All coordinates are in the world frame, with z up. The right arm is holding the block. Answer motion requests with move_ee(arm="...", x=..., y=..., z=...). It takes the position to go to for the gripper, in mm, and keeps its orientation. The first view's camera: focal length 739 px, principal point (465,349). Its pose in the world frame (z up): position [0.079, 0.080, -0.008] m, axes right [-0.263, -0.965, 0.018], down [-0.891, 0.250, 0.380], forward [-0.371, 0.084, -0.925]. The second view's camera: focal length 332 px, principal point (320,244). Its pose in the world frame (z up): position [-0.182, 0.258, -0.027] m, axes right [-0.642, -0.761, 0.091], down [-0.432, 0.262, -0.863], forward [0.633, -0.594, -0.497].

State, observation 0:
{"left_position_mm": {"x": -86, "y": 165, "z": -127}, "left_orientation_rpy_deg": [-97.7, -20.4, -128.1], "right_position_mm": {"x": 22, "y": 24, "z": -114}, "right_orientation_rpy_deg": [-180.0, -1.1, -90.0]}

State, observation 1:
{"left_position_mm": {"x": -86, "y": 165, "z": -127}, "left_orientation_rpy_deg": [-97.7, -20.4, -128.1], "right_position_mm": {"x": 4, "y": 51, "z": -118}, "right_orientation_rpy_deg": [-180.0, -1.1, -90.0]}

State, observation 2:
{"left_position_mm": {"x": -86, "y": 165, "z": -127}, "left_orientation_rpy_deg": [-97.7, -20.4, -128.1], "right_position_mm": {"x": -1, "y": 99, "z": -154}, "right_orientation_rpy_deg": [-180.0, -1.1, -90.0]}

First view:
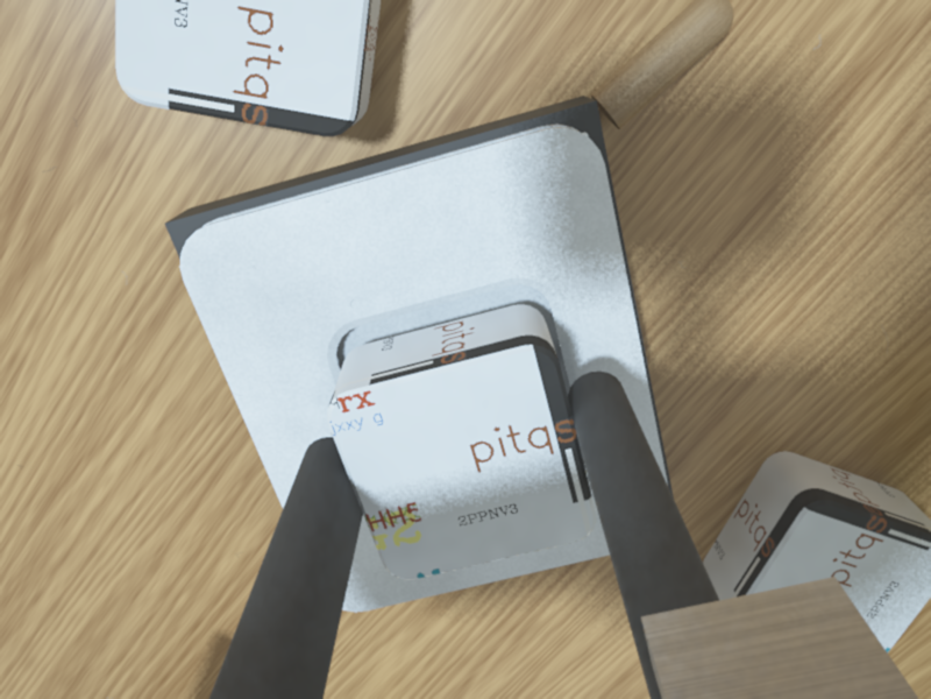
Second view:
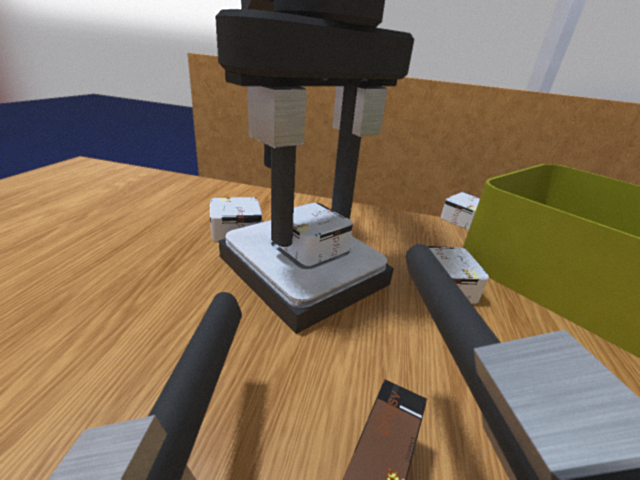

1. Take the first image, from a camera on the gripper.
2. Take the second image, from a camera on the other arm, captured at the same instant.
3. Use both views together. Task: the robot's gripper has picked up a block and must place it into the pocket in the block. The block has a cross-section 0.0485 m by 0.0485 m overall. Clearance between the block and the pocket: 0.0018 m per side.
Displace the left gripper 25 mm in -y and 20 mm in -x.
move_ee(arm="left", x=-106, y=140, z=-127)
